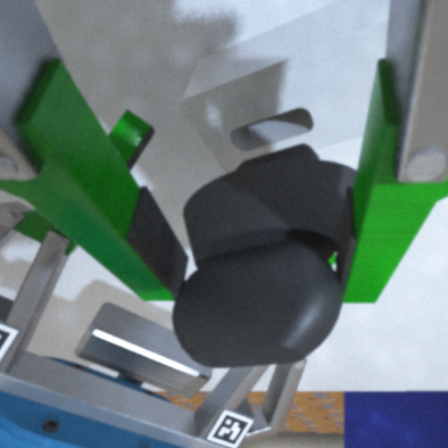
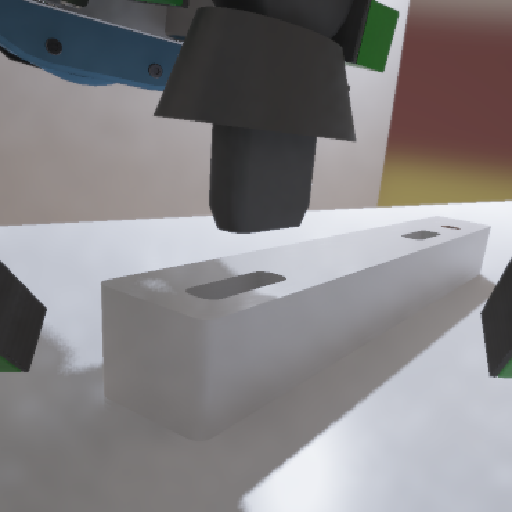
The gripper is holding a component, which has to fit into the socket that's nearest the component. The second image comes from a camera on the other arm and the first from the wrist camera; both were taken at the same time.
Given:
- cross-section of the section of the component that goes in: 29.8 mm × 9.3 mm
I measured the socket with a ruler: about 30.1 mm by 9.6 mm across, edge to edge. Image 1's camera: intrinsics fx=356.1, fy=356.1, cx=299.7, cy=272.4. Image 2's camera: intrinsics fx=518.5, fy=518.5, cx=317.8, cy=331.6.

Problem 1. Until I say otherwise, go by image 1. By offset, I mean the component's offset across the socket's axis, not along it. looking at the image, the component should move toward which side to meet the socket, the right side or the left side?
the left side

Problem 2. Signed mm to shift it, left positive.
3.8 mm

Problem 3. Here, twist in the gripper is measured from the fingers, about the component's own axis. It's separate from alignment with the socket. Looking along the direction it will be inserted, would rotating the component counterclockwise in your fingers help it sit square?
No

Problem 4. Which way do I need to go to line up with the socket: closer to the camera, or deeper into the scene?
Closer to the camera.

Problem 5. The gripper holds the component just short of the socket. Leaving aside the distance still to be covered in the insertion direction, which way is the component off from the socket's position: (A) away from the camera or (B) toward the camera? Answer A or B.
A

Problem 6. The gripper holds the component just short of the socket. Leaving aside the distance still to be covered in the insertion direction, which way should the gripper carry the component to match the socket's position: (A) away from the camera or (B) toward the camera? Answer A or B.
B
